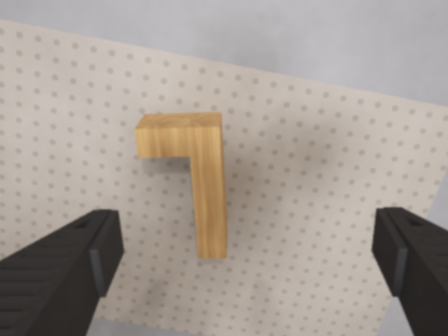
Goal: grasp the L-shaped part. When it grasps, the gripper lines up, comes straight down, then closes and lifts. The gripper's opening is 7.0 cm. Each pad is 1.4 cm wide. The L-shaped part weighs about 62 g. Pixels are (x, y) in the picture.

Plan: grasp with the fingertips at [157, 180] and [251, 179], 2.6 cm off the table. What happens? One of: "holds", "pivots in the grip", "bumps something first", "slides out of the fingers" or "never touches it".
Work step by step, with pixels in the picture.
Way in: clear.
The fingers overlap it by 0.6 cm from their tips.
Width at the pads: 2.1 cm
Once gripped, the pads press on it head-on.
Weight: about 62 g
Center of mass: [199, 173], 0.7 cm horizontally from the middle of where it's gripped
The pads can hold that.
Answer: holds
